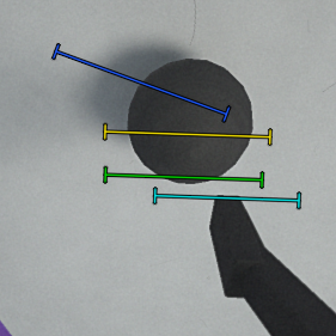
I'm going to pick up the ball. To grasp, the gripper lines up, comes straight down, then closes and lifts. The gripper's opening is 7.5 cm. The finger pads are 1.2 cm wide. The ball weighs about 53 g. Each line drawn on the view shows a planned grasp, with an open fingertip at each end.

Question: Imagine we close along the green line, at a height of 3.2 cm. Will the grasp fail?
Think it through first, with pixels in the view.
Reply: Open fingertips: [105, 174] and [262, 180]
Way in: clear.
The fingers overlap it by 1.3 cm from their tips.
They only catch its edge, so the first finger pushes it aside.
Answer: Yes
